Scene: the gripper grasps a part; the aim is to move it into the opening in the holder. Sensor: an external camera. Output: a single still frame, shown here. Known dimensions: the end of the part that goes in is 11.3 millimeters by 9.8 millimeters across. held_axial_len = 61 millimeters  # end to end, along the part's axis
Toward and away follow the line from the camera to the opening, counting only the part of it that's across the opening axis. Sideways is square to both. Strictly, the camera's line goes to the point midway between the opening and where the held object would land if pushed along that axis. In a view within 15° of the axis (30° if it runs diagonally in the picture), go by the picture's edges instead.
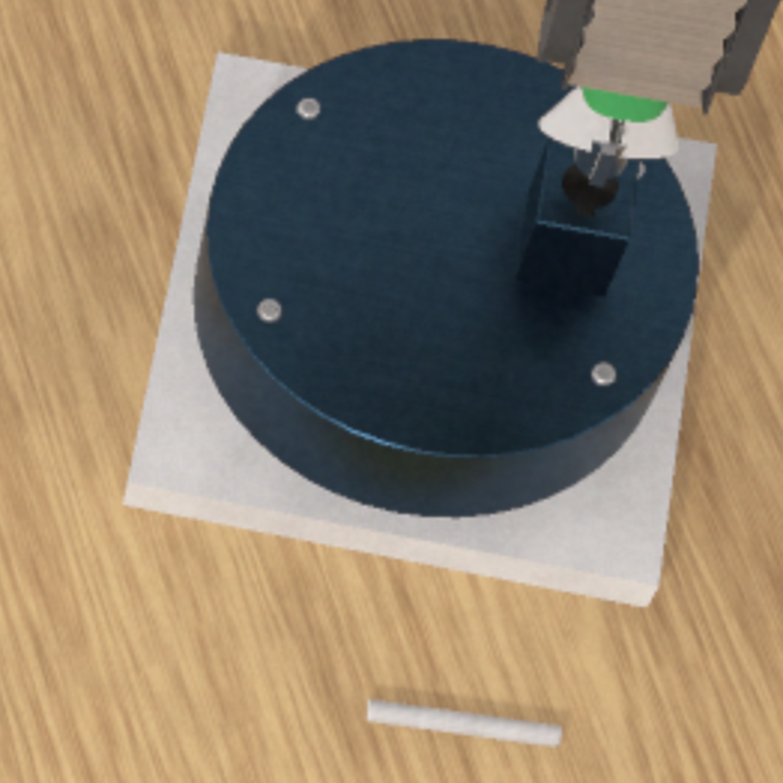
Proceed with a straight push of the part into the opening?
Yes. It's lined up and straight, so slide it straight in.
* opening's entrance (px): (590, 184)
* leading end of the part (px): (599, 158)
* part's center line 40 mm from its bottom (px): (653, 20)
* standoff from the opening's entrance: 8.1 mm
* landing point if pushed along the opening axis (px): (589, 184)
